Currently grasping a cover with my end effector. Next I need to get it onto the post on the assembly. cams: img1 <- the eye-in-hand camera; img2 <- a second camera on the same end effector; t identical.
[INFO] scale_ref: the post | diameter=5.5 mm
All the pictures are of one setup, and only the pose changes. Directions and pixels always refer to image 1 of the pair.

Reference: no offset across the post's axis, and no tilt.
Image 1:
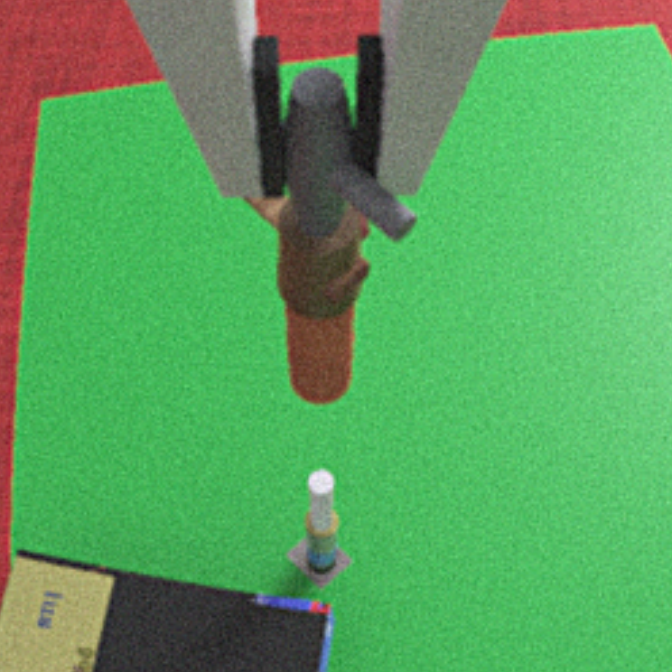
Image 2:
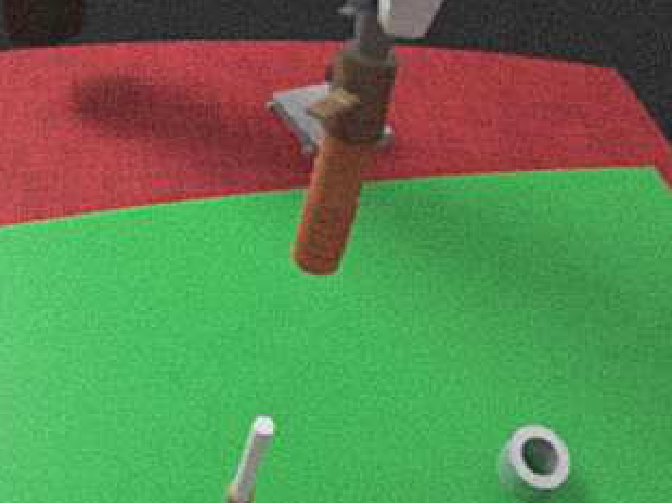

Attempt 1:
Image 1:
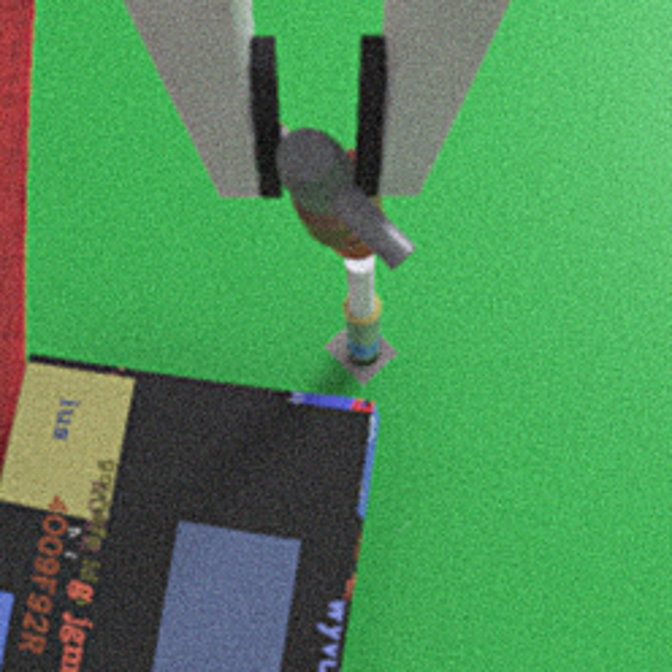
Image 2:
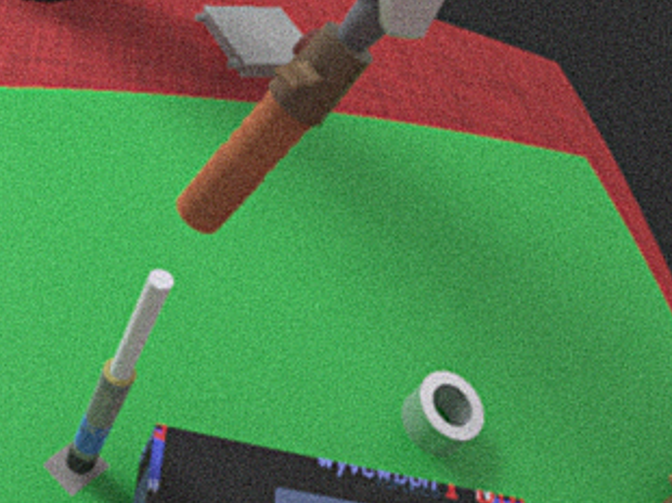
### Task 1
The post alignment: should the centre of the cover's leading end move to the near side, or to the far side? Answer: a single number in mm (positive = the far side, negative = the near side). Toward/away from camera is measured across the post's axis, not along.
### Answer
+1.4
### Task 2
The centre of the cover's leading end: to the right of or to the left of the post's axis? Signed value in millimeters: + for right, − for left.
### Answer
-0.2
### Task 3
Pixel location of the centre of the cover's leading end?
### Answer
[356, 231]
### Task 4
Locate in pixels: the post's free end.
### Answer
[359, 259]
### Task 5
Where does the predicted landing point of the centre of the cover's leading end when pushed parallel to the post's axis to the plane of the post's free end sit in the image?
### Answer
[358, 266]

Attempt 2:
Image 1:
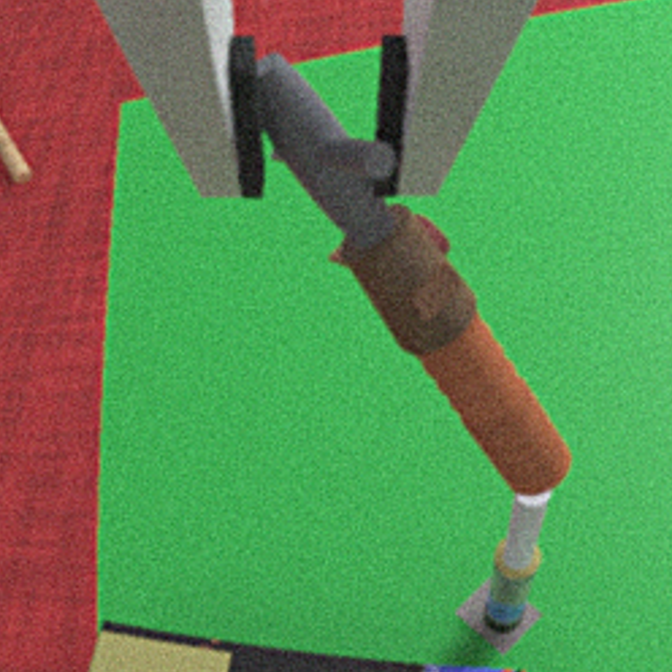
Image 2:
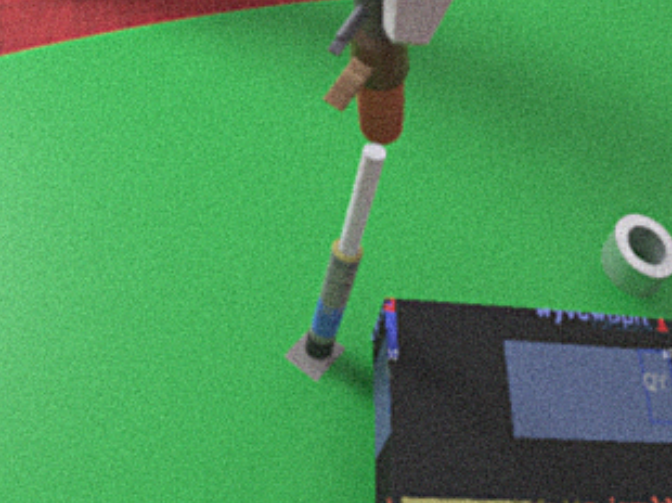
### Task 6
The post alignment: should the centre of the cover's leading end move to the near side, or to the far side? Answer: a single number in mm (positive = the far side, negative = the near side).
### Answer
-0.1
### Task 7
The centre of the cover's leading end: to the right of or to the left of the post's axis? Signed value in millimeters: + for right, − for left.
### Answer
+0.2
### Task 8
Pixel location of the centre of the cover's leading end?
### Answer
[539, 468]
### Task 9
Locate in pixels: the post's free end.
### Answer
[533, 489]
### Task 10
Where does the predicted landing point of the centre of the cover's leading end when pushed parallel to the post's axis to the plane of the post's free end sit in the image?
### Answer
[534, 488]

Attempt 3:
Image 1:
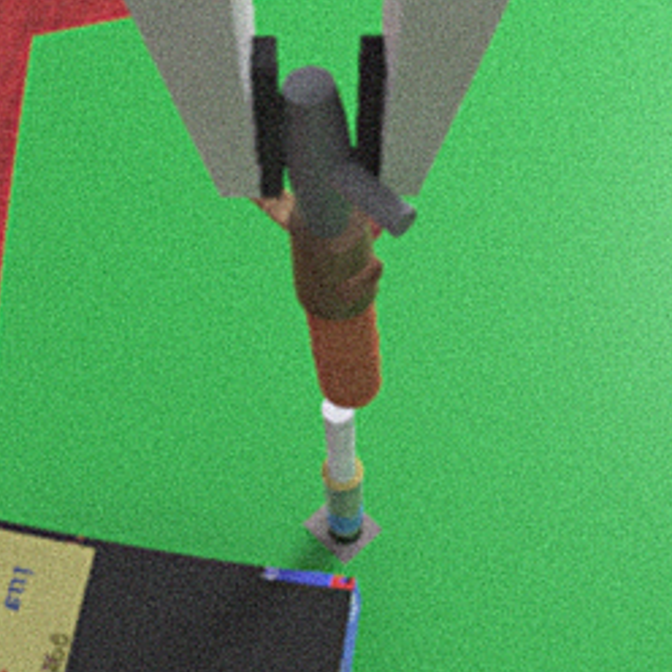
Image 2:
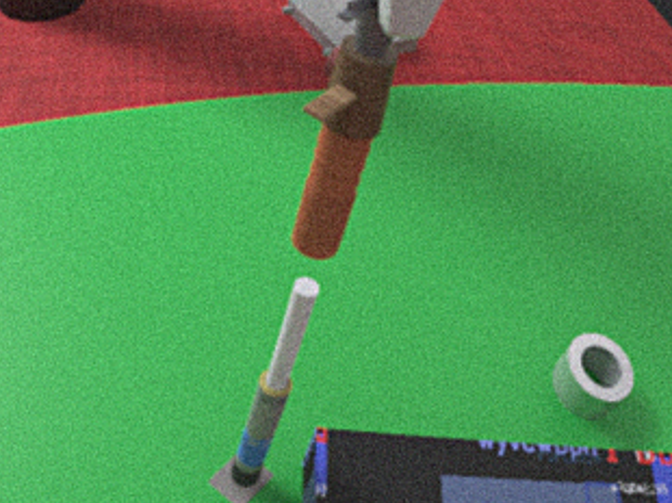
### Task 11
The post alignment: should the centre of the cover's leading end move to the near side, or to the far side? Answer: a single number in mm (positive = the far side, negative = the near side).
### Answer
-0.1
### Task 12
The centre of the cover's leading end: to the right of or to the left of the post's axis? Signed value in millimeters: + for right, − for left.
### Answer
+2.2
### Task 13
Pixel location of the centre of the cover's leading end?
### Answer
[350, 381]
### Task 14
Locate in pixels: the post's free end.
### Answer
[338, 408]
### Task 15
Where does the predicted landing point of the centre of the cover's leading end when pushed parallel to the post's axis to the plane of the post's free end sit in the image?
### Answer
[350, 406]

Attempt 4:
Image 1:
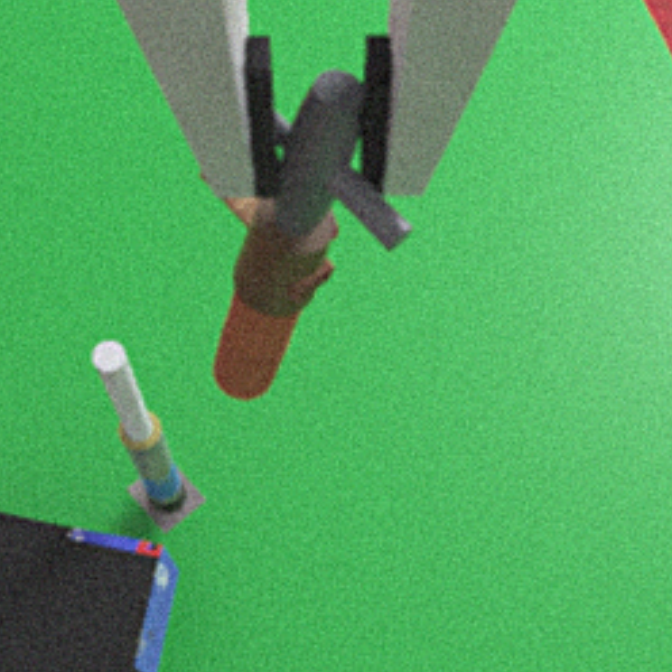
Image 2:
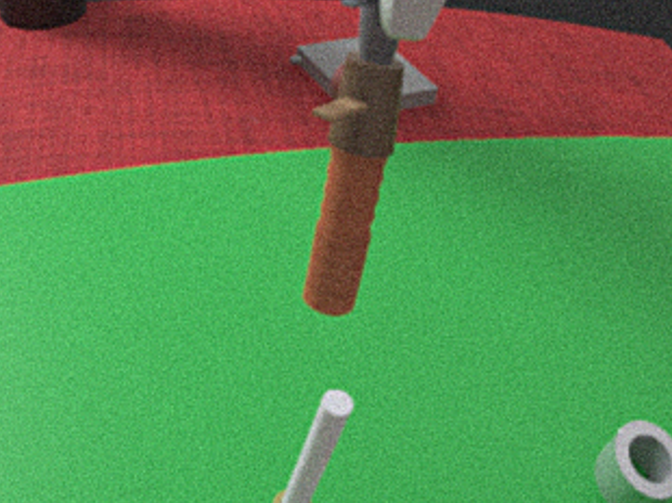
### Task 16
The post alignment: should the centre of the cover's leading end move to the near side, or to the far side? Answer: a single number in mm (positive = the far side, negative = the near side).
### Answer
+9.6
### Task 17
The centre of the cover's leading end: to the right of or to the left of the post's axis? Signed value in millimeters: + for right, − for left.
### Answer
+20.9
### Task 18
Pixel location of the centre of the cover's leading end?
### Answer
[243, 371]
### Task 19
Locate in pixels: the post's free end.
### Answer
[108, 355]
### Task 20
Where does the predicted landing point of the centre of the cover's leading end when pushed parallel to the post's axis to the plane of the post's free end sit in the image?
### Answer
[243, 375]

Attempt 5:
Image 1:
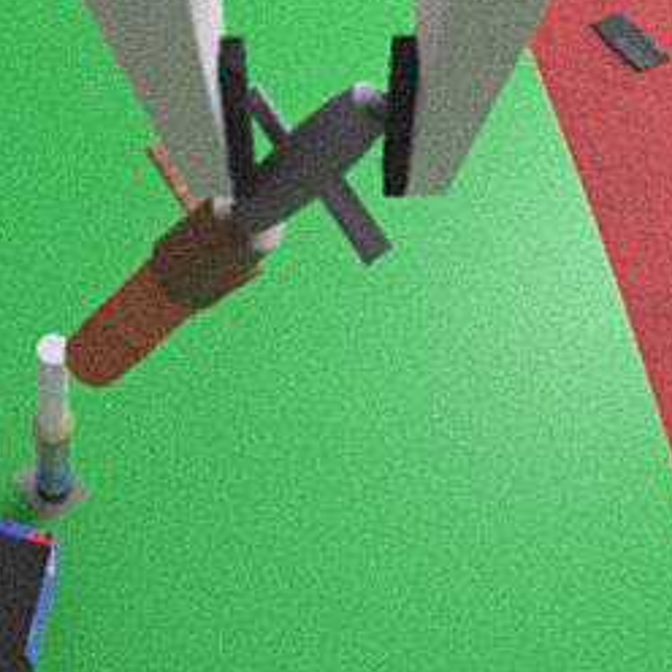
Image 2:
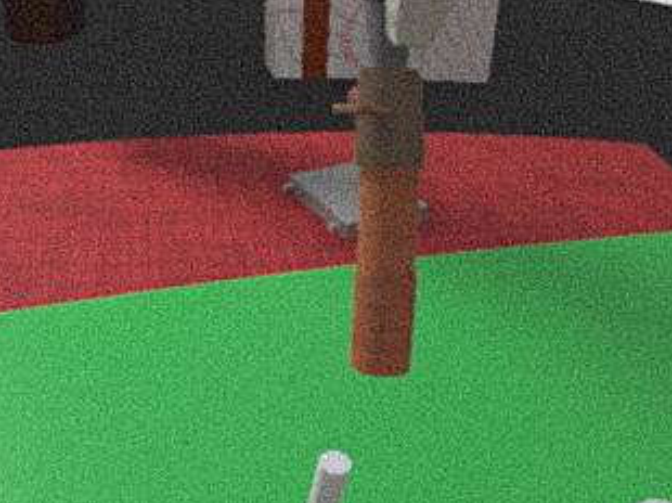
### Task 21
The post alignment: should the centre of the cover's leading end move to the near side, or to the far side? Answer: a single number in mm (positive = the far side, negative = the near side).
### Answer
+7.4
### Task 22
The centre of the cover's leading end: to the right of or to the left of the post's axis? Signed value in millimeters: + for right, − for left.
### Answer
+6.7
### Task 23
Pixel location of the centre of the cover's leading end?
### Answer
[93, 358]
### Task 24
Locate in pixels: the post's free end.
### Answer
[53, 349]
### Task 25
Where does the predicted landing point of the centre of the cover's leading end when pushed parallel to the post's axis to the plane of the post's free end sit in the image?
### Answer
[89, 391]
